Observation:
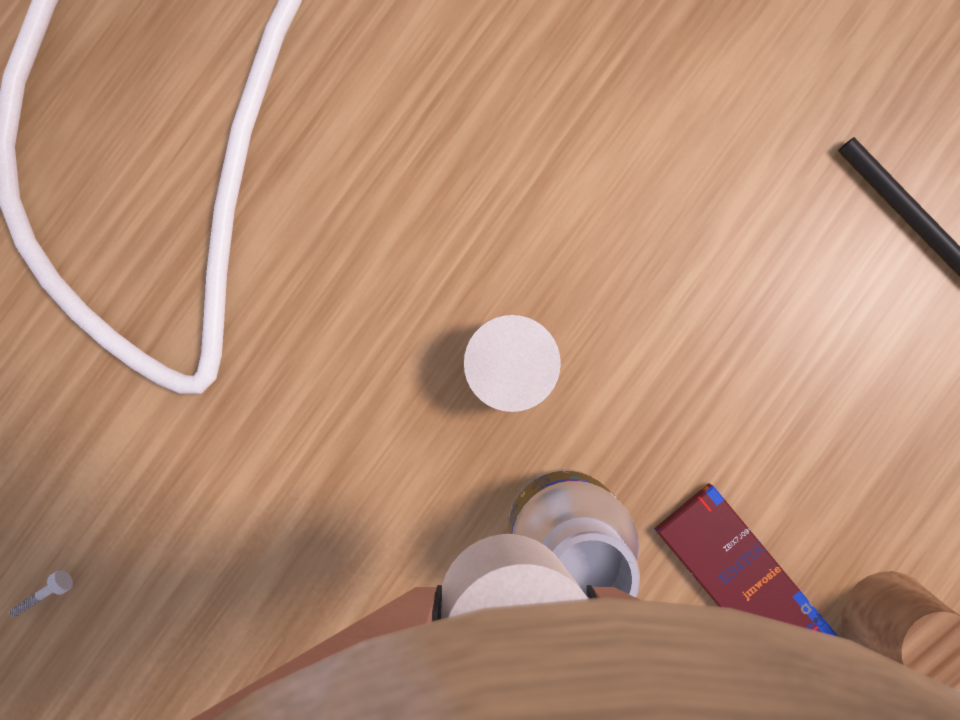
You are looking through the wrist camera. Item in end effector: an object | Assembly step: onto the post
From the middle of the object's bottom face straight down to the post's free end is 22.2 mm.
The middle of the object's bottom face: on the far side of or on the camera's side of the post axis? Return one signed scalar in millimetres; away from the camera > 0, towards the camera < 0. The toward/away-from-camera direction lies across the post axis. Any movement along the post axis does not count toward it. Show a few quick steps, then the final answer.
Leading end at [506, 600], post at [592, 579]
Gap along the axis ≈ 22.2 mm
Pushed straight on, it lands at [502, 567]
Its miss has a component of 38.7 px towards the camera
Scale that way ≈ 4.12 px/mm
Offset = 38.7 / 4.12 = 9.4 mm
=> -9.4
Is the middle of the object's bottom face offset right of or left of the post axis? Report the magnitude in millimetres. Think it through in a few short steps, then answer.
Leading end at [506, 600], post at [592, 579]
Gap along the axis ≈ 22.2 mm
Pushed straight on, it lands at [502, 567]
Its miss has a component of 81.8 px left
Scale that way ≈ 4.12 px/mm
Offset = 81.8 / 4.12 = 19.9 mm
=> left, 19.9 mm
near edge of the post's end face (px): [578, 535]
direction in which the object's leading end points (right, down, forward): [-0.09, 0.03, 1.00]
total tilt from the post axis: 5°
